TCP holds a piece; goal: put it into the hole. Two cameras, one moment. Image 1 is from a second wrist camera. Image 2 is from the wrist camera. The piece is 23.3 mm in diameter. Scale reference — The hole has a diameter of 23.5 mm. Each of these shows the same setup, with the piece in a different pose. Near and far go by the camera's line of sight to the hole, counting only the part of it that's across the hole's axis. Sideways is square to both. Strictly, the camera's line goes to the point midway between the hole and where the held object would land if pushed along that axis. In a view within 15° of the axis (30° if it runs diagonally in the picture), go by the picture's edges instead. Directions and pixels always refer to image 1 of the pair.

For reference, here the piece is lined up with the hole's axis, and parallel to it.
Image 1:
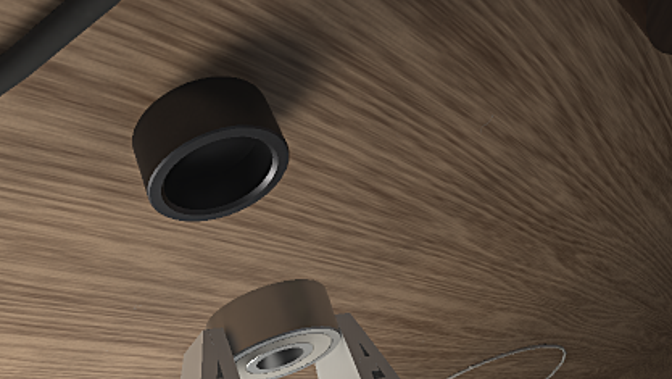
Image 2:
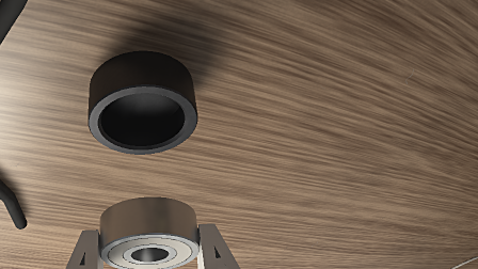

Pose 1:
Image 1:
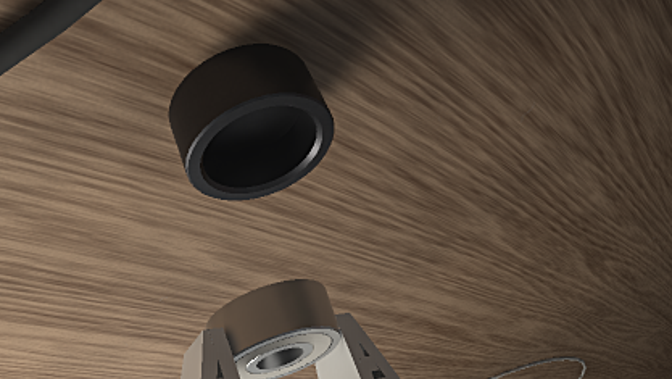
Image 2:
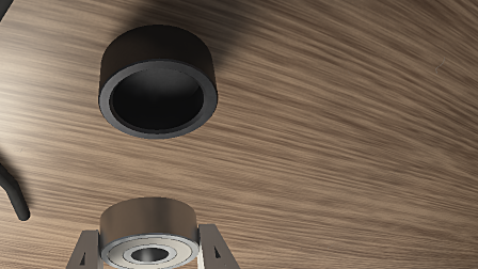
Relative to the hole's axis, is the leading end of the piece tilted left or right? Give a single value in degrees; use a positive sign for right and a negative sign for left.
-1

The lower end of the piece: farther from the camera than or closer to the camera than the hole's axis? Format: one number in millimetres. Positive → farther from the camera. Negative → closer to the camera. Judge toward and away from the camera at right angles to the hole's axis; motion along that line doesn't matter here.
+7.4

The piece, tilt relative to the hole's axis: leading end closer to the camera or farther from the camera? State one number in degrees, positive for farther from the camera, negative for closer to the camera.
-1
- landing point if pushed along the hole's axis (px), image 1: (227, 189)

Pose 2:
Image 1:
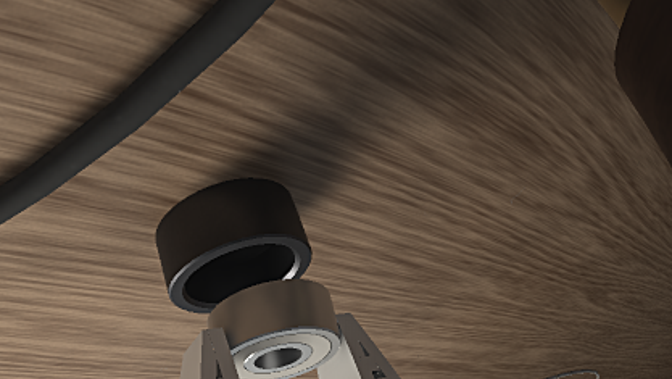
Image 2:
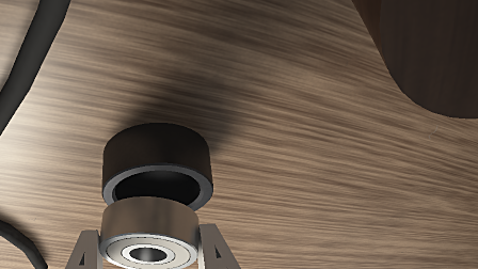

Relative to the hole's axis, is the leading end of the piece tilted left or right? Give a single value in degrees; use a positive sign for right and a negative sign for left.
+4

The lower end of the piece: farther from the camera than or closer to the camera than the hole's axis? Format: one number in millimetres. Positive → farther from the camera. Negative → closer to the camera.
-9.4

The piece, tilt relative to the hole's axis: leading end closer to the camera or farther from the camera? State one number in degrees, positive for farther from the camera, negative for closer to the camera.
+3
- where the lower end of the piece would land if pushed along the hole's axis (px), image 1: (251, 252)

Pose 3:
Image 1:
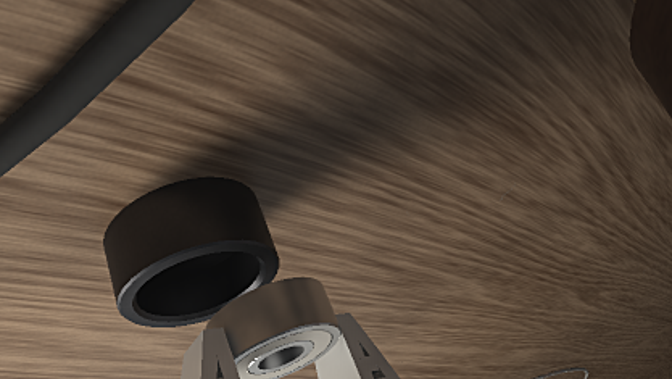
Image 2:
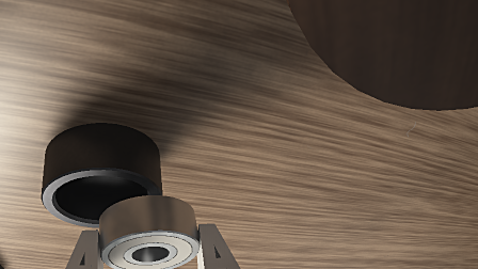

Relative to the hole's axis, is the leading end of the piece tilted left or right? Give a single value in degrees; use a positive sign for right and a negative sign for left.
-3

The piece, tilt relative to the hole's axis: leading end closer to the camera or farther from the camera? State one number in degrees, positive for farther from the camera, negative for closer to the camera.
0
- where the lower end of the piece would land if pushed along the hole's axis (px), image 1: (255, 282)

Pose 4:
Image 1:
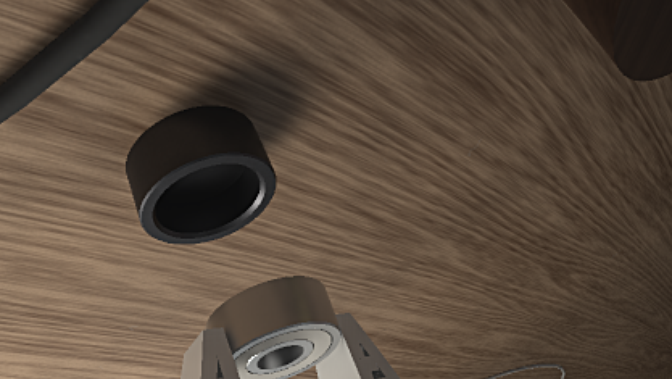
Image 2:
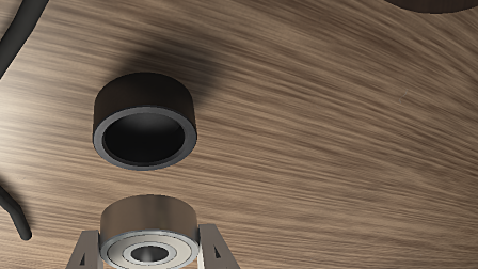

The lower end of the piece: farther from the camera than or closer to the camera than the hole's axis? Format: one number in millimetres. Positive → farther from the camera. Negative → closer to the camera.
-5.7

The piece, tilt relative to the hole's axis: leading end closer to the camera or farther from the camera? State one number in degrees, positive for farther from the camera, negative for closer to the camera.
+2
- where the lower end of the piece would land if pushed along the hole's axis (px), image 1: (221, 182)
